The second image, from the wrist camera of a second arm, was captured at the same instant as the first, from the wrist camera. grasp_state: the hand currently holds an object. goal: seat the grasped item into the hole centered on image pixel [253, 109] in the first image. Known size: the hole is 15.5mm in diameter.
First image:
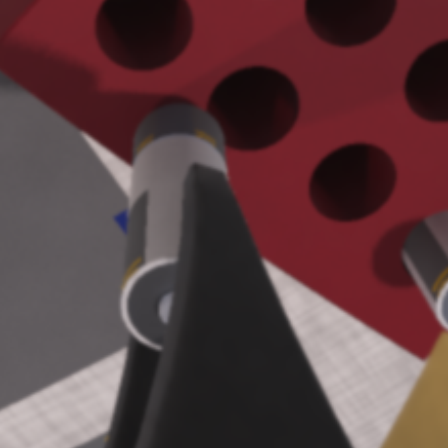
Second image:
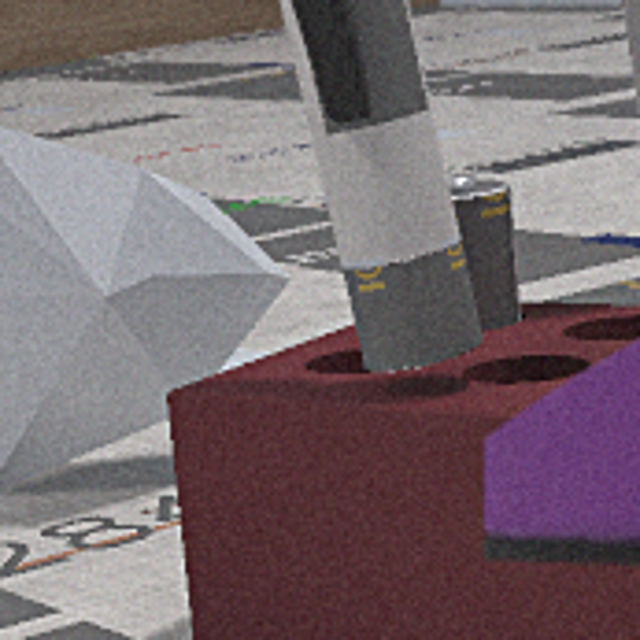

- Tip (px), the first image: (179, 143)
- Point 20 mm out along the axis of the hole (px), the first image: (279, 165)
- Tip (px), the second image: (424, 356)
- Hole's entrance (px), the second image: (526, 369)
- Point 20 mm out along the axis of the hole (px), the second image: (514, 204)
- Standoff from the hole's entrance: 4 mm
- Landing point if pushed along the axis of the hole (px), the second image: (427, 386)
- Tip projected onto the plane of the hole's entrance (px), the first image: (175, 133)

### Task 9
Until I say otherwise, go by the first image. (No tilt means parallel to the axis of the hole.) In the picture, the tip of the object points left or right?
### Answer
right

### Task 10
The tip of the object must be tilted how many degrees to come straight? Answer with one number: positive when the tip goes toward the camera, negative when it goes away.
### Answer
+5°

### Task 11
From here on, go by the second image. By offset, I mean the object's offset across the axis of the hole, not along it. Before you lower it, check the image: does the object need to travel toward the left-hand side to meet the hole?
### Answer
No

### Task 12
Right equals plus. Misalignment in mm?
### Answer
-12 mm
